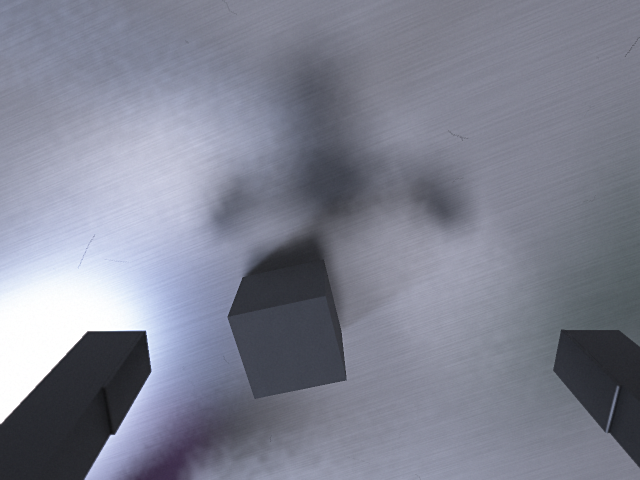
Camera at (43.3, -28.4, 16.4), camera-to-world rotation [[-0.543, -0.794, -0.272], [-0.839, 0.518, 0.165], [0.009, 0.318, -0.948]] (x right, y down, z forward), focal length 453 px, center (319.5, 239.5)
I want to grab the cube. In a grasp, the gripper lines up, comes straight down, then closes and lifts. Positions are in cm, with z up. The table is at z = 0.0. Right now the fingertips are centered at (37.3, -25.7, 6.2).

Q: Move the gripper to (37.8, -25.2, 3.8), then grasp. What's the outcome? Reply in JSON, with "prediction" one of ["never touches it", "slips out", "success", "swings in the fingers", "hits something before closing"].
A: {"prediction": "never touches it"}

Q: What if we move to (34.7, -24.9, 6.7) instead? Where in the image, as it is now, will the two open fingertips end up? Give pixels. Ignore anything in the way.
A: (181, 447) and (577, 446)
